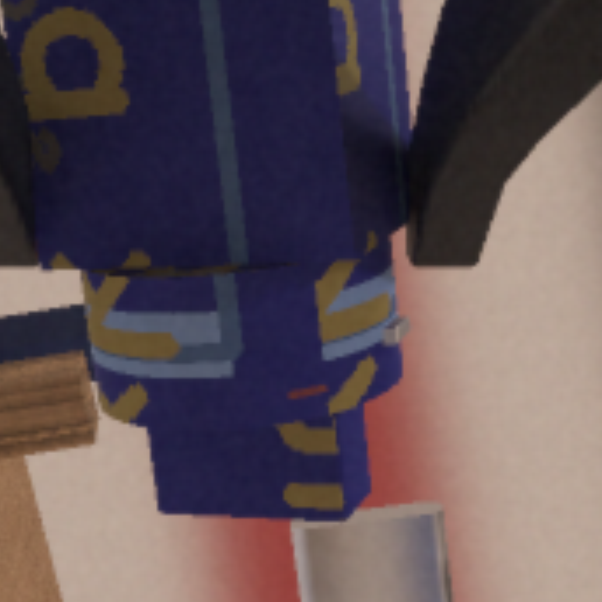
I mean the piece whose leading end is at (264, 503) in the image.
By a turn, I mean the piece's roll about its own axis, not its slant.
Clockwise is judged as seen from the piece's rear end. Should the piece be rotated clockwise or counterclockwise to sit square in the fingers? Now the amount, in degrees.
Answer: counterclockwise, 22 deg
